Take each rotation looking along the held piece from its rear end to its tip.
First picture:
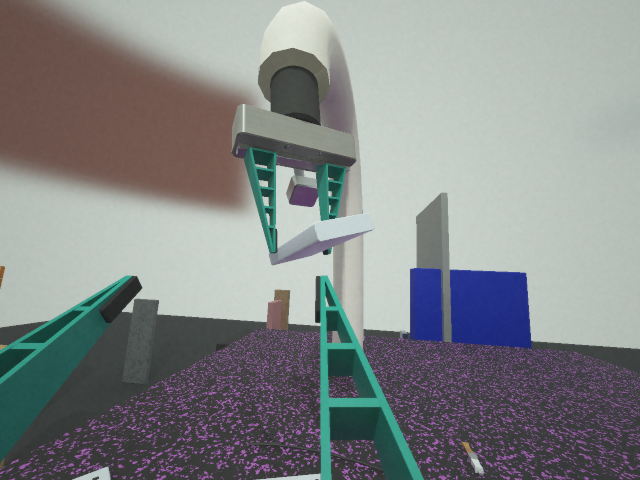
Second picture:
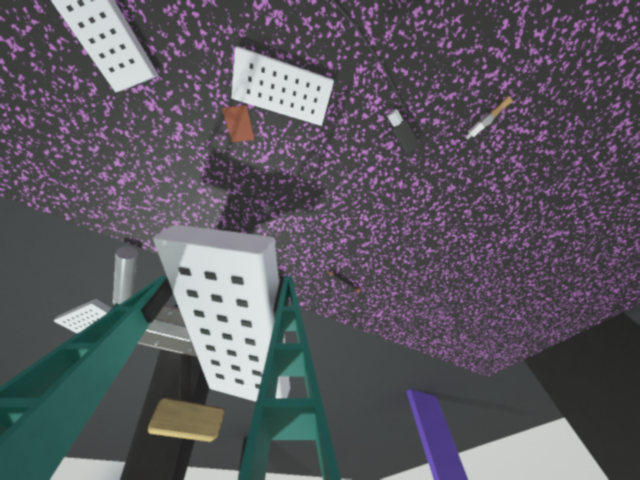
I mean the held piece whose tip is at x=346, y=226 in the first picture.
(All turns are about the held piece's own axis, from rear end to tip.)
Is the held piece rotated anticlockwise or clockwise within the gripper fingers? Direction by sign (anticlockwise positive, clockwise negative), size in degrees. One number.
-14
